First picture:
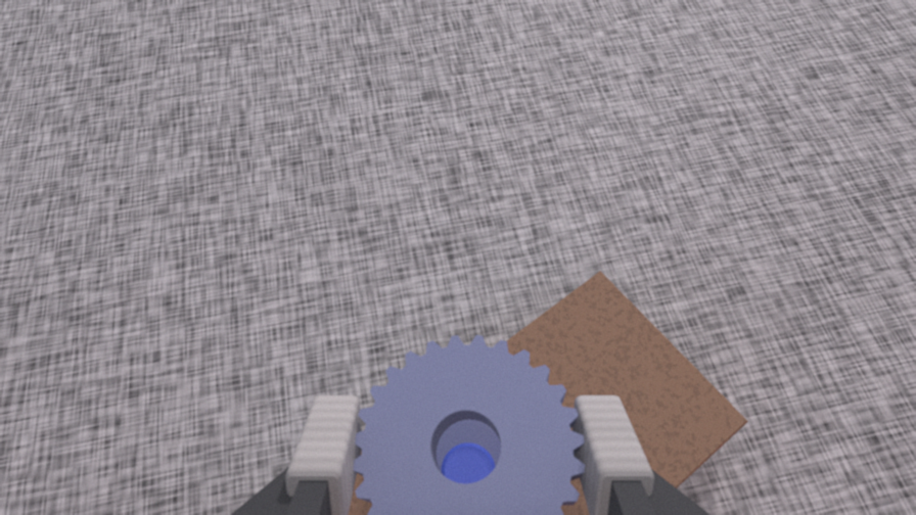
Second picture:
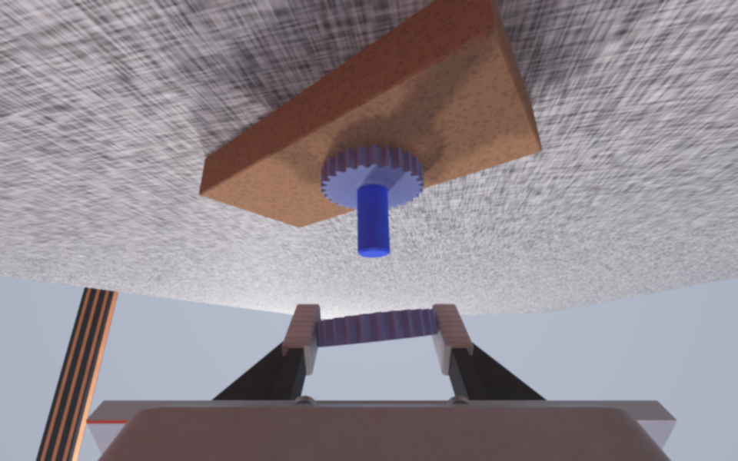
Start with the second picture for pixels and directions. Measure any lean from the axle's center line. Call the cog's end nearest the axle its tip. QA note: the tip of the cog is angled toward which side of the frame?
Left
